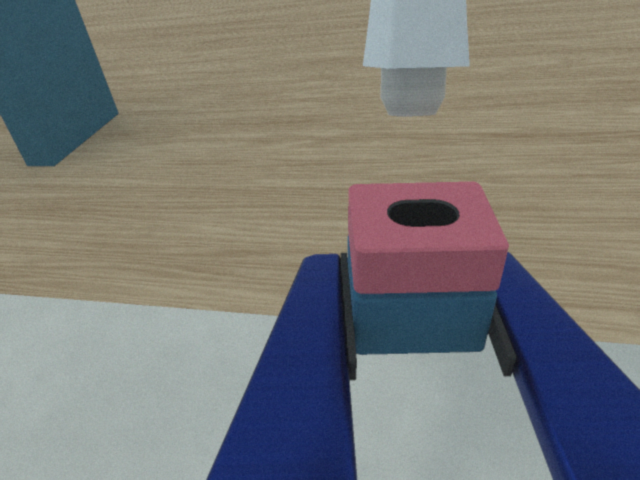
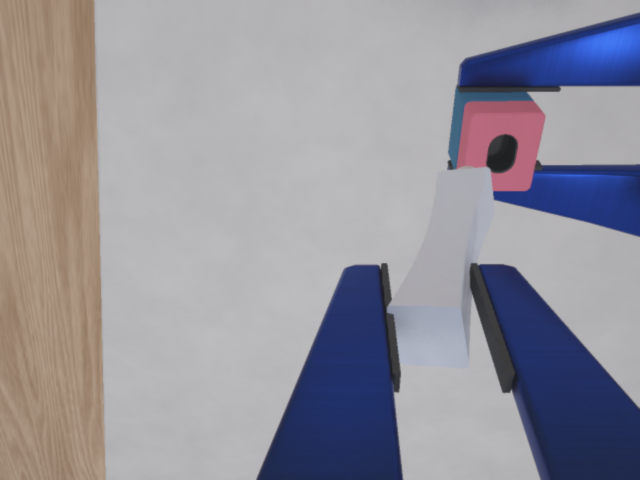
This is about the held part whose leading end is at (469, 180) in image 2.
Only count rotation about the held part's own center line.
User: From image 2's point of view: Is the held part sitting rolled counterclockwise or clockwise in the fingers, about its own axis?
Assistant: Counterclockwise
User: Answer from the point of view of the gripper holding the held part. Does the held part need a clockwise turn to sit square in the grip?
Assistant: Yes
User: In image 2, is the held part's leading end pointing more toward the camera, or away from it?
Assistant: Away
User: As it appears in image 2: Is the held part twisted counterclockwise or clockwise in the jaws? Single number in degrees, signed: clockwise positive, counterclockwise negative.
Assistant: -13
